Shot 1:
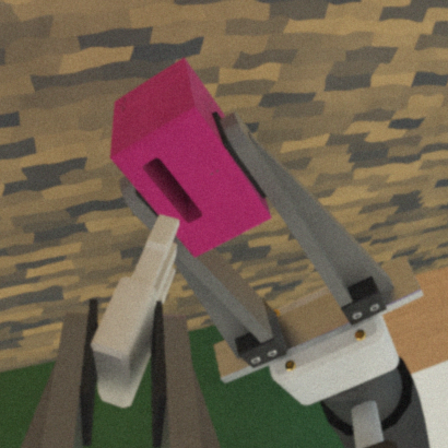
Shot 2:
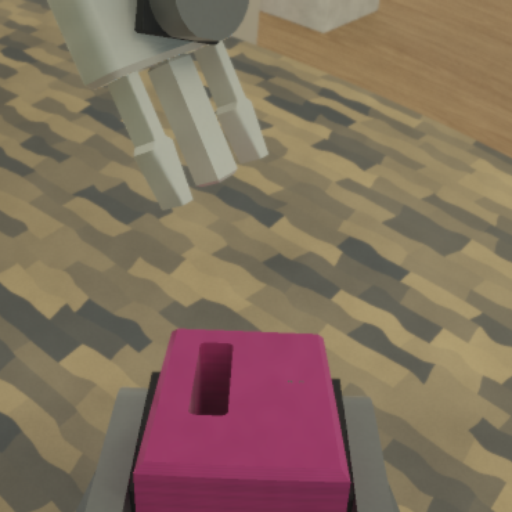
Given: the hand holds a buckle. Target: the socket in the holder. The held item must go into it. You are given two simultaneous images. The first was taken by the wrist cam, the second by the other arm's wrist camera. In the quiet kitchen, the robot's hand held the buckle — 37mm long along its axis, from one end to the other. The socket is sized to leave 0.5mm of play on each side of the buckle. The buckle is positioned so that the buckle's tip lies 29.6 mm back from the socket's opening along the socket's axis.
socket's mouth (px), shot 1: (173,191)
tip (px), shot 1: (167,245)
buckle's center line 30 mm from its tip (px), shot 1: (122,354)
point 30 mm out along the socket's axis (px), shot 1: (179,261)
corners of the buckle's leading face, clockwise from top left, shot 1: (159,214), (179,219), (174,273), (157,268)
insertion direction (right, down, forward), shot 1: [0.02, -0.69, 0.73]
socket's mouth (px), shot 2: (212,375)
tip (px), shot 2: (218,180)
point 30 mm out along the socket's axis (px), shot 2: (216,184)
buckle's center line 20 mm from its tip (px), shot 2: (165,55)
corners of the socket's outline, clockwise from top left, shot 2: (200,342), (233,343), (227,416), (187,414)
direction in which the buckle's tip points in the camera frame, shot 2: [0.37, 0.84, 0.39]
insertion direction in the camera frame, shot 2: [-0.03, 0.89, 0.45]
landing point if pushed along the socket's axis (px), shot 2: (214,360)
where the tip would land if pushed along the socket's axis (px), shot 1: (163,178)

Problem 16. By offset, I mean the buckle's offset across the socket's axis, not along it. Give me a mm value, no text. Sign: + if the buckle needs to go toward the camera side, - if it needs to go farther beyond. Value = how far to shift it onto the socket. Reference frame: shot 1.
-4.7

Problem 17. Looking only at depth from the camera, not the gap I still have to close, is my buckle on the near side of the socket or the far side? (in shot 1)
It's on the near side.

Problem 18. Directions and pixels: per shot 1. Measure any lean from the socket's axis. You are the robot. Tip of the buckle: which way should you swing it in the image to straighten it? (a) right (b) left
b

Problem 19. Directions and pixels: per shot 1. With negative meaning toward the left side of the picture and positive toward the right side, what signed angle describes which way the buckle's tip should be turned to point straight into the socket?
-21°

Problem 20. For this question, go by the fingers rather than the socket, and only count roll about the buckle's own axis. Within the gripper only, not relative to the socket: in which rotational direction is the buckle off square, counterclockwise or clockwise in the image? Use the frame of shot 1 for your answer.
Counterclockwise

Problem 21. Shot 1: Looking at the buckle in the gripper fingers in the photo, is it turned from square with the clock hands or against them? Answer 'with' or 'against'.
against

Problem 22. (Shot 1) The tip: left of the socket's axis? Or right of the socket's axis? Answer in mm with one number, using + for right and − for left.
-2.7

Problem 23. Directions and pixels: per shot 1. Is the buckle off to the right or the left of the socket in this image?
The left

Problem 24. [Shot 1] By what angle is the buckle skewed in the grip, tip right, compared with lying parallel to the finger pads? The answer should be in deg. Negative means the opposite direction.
19

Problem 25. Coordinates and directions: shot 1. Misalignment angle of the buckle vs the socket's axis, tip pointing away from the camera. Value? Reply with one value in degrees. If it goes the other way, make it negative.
-11

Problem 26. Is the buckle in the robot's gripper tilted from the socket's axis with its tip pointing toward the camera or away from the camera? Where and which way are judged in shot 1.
toward

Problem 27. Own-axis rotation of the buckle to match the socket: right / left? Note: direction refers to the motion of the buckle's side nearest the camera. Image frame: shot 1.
left
